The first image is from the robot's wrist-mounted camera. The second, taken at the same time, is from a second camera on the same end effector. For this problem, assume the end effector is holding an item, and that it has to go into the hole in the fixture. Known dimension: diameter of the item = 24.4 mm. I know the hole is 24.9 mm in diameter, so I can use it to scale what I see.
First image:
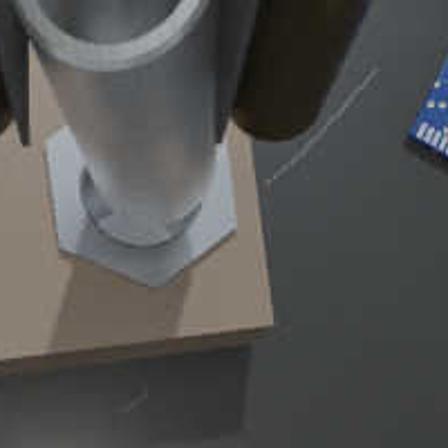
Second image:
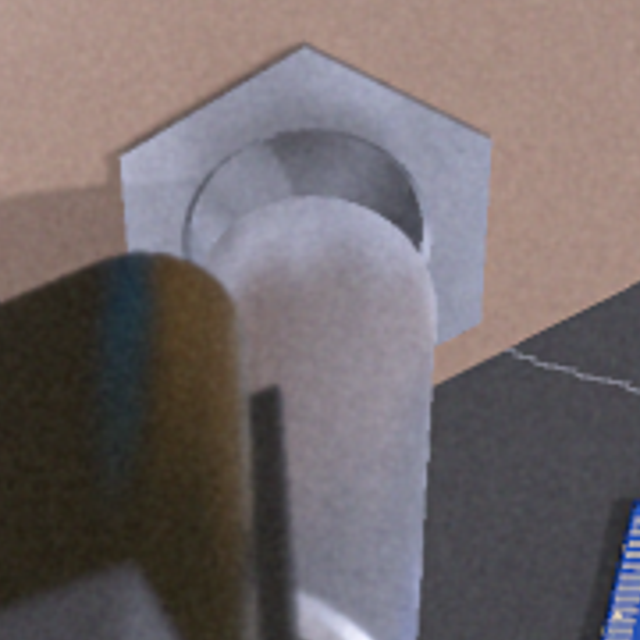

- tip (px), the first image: [153, 162]
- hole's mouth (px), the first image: [142, 184]
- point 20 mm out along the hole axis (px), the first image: [153, 141]
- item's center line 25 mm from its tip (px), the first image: [143, 110]
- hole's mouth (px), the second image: [306, 243]
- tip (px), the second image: [314, 311]
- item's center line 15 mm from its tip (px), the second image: [300, 376]
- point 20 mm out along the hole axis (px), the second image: [318, 346]
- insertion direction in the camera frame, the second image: [-0.01, -0.60, 0.80]
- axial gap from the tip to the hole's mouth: 12 mm
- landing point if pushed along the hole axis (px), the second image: [307, 251]
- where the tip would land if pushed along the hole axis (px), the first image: [146, 186]
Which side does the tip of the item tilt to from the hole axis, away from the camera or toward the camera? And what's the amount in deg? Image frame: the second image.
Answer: 9° away
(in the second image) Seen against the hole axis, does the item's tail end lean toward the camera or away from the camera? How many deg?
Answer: 9° toward
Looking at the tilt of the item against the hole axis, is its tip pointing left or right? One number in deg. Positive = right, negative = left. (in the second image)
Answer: 8
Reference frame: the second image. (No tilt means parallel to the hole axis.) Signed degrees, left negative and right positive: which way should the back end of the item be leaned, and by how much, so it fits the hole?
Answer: +8°
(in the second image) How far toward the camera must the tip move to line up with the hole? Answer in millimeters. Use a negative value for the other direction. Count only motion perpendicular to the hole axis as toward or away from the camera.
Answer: 1
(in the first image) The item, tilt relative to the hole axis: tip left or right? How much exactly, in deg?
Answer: 9° right
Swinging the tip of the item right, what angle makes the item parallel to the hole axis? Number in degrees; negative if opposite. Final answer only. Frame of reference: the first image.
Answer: -9
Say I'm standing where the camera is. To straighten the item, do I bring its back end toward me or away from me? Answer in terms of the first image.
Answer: Away
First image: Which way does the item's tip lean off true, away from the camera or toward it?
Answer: Away
